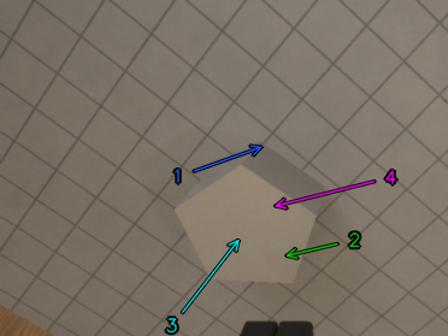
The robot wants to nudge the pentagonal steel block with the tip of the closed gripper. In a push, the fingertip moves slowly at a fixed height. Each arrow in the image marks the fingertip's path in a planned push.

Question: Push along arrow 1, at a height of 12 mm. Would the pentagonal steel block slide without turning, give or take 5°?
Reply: No
